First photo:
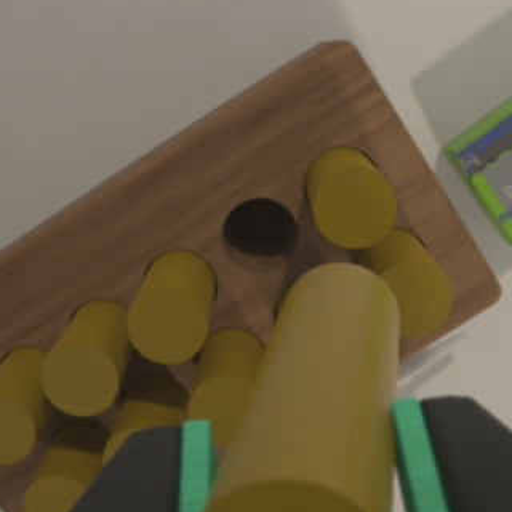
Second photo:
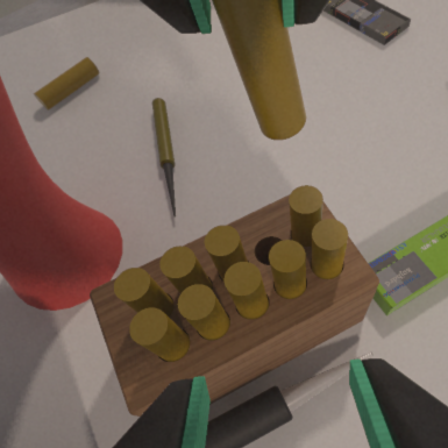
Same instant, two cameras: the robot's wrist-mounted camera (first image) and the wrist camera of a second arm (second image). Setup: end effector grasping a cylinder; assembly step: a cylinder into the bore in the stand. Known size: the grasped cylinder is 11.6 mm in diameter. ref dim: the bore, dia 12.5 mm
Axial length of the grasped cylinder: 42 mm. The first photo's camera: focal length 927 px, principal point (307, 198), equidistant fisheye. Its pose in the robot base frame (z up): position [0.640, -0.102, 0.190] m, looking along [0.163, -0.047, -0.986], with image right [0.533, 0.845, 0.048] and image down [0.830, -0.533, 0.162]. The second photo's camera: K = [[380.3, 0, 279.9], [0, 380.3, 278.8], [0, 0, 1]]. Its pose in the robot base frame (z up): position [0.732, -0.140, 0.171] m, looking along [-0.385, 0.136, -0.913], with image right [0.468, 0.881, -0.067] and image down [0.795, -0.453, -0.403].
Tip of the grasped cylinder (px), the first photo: (340, 318)
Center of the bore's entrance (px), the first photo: (260, 235)
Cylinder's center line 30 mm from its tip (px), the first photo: (310, 466)
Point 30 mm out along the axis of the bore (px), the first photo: (259, 282)
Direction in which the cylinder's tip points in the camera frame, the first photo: [0.10, -0.22, 0.97]
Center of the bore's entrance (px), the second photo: (270, 250)
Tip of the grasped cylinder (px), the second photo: (282, 120)
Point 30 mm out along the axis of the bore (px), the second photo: (261, 205)
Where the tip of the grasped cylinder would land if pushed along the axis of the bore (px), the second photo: (292, 242)
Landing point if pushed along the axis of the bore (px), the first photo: (309, 211)

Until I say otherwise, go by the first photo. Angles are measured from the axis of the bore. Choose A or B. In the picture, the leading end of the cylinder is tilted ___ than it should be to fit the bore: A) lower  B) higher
B

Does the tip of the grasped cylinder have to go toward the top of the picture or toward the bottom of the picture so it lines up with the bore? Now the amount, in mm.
Down, 4 mm

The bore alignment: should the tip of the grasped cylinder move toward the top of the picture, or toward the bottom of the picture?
Down

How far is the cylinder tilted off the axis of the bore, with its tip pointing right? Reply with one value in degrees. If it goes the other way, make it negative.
9
